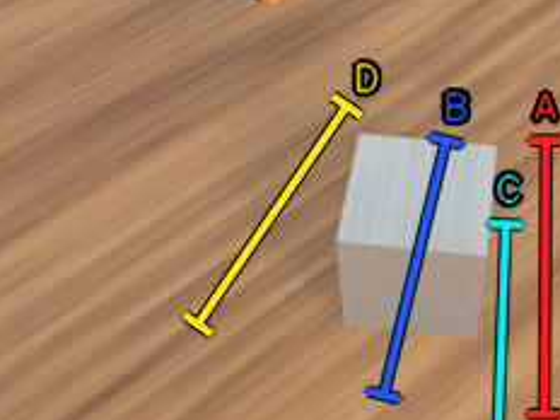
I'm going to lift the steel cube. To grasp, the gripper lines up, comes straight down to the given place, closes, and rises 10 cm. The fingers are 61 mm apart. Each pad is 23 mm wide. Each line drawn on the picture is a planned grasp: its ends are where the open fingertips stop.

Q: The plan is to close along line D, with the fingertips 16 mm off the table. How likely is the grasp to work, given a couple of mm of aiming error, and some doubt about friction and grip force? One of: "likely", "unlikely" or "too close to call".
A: unlikely
